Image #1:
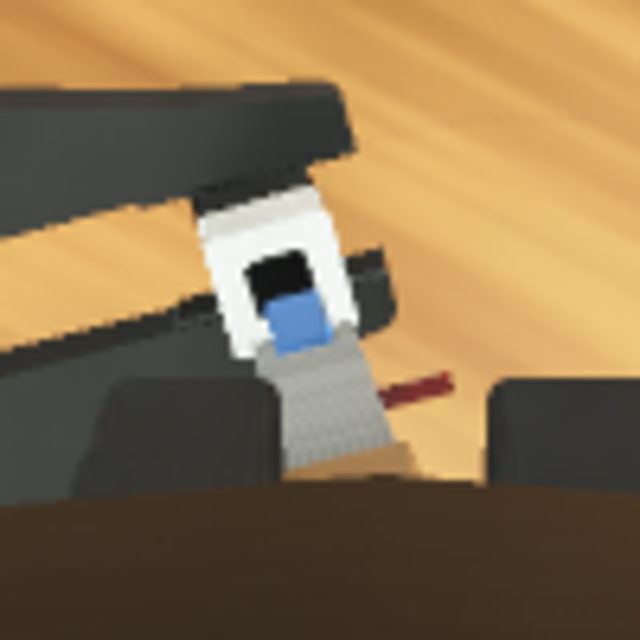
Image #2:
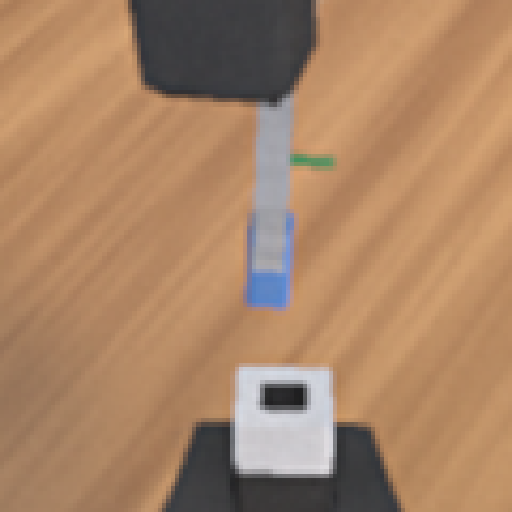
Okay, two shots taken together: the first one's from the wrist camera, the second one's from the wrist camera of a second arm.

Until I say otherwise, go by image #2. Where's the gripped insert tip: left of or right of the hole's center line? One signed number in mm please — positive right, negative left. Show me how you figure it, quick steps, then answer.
Tip at (268, 296), hole at (284, 396)
Gap along the axis ≈ 11.6 mm
Pushed straight in, it lands at (267, 395)
Its miss has a component of 16.2 px left
Scale that way ≈ 10.45 px/mm
Offset = 16.2 / 10.45 = 1.6 mm
So: -1.6
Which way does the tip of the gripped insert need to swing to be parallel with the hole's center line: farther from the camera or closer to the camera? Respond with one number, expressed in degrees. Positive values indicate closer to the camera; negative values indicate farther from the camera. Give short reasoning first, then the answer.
If it were straight, the gripped insert would be seen about 56° from end-on
It's seen about 55° from end-on
Its rear end leans 56 - 55 = 1° closer to the camera, so its tip points farther from the camera
So: 1
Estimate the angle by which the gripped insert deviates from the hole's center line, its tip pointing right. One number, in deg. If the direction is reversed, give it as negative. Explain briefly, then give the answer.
Tip at (268, 296)
10 mm back along its center line: (272, 201)
If it were straight, that would be at (269, 200)
The difference has a component of 2.9 px right
At about 11.58 px/mm, that's 2.9 / 11.58 = 0.3 mm
Its rear end leans asin(0.3 / 10) = 2° that way, so its tip points left
So: -2
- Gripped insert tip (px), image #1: (297, 321)
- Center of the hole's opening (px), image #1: (281, 285)
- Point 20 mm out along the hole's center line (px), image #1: (321, 389)
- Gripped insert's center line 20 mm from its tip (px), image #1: (335, 450)
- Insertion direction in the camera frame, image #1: [-0.16, -0.42, 0.89]
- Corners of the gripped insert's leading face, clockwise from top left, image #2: (248, 282), (290, 285), (288, 309), (245, 306)
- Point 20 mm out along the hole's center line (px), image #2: (287, 216)
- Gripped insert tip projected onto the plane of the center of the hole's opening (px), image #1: (276, 265)
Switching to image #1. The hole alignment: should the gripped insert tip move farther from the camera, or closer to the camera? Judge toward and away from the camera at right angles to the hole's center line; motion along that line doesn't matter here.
Farther
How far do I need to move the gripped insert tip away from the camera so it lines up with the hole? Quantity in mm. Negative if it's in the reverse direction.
1.6
